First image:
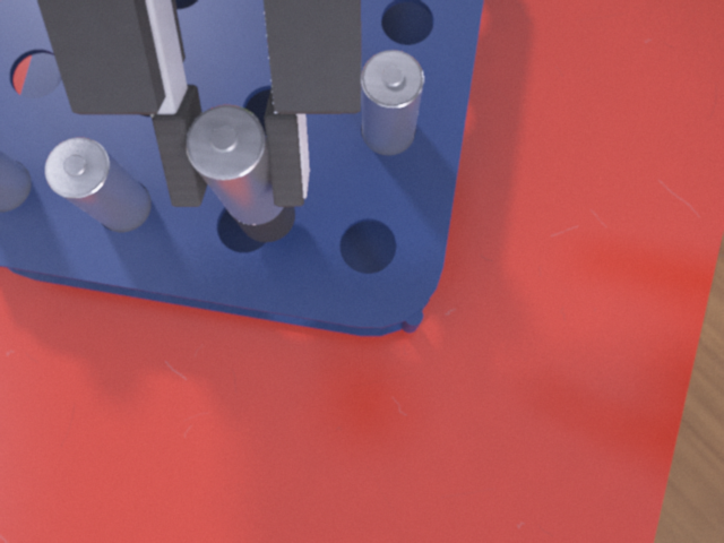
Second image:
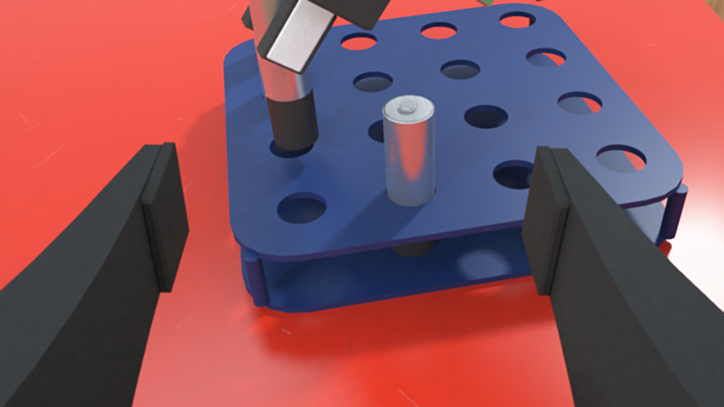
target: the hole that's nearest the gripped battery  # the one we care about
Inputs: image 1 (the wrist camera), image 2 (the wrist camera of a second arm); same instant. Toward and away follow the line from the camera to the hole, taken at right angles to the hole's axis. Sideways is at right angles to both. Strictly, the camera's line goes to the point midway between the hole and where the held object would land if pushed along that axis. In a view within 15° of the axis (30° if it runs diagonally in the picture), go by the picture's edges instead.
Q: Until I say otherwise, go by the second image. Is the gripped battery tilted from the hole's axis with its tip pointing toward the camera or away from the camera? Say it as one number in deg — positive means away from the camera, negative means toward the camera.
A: 0
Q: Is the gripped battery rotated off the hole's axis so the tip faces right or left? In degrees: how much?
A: 1° right
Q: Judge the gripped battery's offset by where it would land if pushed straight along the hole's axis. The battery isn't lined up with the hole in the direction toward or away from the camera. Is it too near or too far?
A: Too near
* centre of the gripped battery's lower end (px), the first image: (267, 215)
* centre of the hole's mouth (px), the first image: (244, 225)
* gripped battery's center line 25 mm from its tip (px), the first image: (249, 184)
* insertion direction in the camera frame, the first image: [0.00, 0.20, 0.98]
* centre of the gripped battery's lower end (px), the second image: (296, 137)
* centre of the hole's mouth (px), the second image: (291, 145)
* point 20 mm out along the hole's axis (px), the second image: (283, 92)
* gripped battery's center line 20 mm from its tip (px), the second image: (287, 82)
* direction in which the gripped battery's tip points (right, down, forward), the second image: [0.08, 0.77, 0.63]
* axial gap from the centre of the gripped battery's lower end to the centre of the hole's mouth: 0.0071 m
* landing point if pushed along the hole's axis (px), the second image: (299, 156)
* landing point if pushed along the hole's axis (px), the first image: (271, 222)
